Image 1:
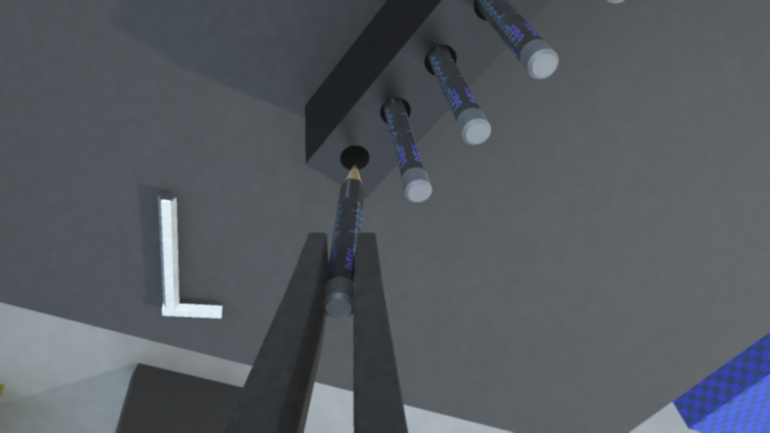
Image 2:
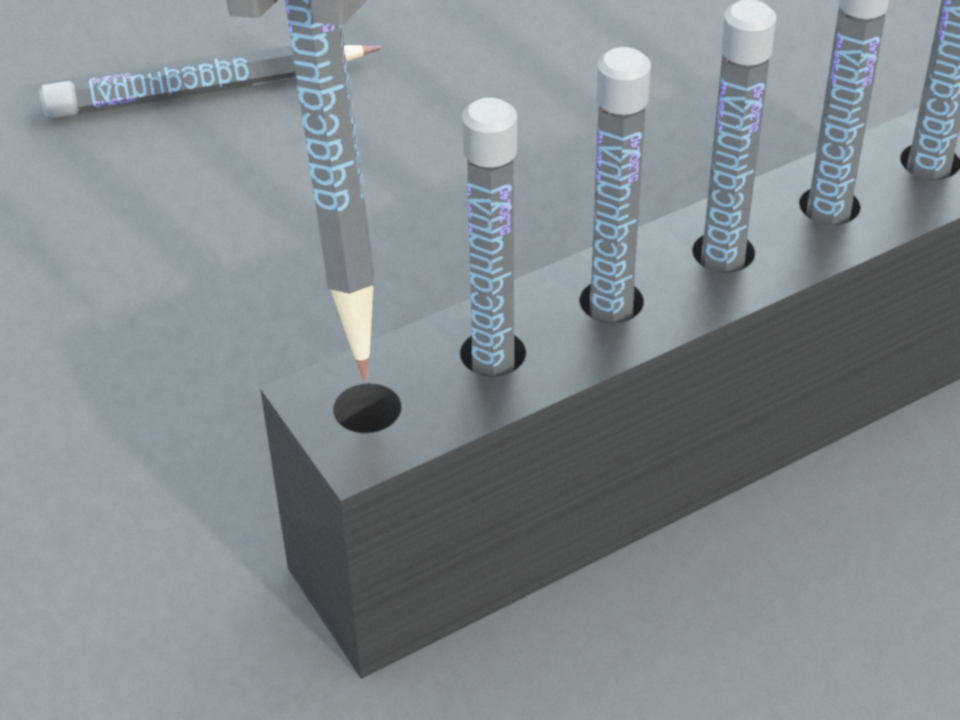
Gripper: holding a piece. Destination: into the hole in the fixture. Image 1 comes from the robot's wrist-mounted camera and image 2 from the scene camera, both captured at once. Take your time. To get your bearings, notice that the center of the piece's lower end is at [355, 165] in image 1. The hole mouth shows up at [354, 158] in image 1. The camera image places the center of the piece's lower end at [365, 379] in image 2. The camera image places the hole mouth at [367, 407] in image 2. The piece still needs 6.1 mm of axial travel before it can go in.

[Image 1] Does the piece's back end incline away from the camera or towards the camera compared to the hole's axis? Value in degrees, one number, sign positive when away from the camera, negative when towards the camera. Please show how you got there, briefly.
If it were straight, the piece would be seen about 33° from end-on
It's seen about 24° from end-on
Its back end leans 33 - 24 = 9° towards the camera, so its leading end points away from the camera
Final answer: -9
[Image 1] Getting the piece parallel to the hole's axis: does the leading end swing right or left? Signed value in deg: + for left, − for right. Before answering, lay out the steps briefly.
Leading end at [355, 165]
50 mm back along its center line: [347, 232]
If it were straight, that would be at [367, 251]
The difference has a component of 16.8 px left
At about 3.25 px/mm, that's 16.8 / 3.25 = 5.2 mm
Its back end leans asin(5.2 / 50) = 6° that way, so its leading end points right
Final answer: +6
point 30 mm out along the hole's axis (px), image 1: [361, 203]
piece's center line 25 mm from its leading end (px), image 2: [347, 251]
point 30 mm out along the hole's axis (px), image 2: [355, 277]
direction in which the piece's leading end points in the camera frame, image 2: [0.08, 0.82, 0.57]
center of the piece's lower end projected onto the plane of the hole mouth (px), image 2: [367, 404]
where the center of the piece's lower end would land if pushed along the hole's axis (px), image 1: [353, 156]
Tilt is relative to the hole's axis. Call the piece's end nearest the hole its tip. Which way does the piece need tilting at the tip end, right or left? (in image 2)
Left
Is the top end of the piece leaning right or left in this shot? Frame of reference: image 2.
Left.
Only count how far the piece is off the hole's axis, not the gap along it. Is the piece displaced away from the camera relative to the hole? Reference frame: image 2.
Yes
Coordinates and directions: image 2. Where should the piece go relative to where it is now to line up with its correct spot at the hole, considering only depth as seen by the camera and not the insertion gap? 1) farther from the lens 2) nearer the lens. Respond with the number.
2
